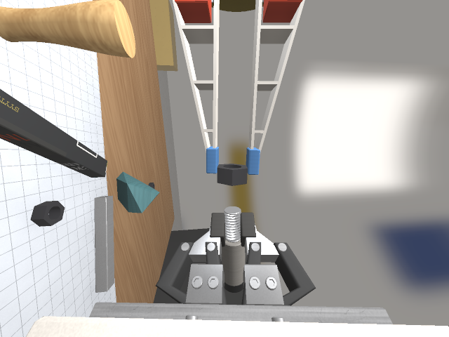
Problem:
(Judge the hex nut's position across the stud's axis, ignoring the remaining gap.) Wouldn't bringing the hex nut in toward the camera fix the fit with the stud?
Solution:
Yes
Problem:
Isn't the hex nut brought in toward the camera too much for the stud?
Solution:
No
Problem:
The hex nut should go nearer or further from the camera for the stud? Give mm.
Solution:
Nearer, 4 mm.
